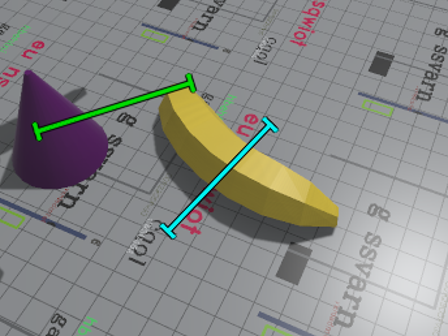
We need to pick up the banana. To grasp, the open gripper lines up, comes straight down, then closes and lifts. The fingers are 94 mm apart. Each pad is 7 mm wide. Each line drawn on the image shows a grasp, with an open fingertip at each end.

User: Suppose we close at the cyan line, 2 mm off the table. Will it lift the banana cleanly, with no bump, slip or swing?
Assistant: Yes.
